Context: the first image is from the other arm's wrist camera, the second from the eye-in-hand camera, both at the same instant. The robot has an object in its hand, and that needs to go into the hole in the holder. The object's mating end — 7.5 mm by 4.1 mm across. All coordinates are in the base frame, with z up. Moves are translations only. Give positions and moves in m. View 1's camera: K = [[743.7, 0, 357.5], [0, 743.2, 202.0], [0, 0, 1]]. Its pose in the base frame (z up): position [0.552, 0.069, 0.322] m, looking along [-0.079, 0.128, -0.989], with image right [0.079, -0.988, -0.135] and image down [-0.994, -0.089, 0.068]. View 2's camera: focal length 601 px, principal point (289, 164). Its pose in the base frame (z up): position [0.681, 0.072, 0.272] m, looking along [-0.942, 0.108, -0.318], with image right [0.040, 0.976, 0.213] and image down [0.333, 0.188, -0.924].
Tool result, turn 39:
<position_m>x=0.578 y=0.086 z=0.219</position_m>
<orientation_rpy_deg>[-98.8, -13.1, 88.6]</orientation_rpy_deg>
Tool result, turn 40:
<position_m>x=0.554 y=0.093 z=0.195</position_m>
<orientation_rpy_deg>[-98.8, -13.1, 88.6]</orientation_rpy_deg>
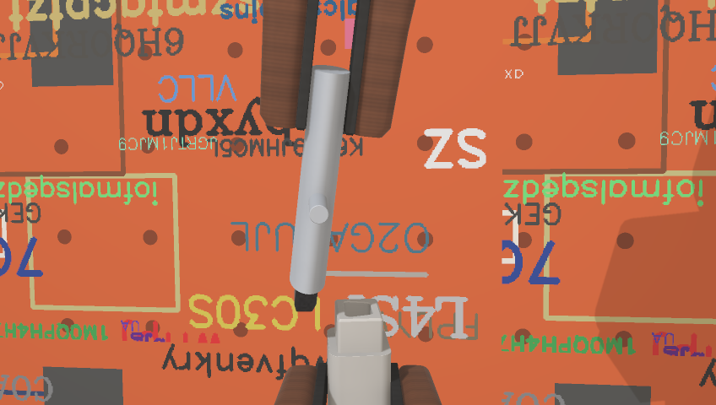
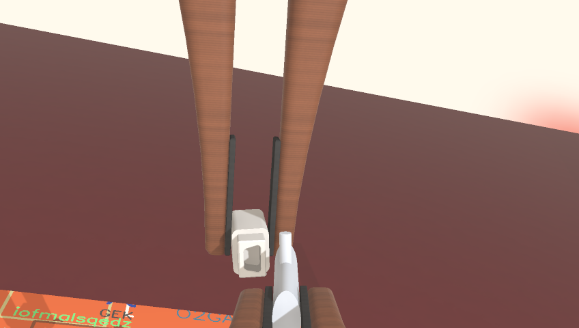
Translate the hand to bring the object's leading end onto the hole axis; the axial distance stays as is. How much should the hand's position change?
x=0.001 y=-0.010 z=-0.001
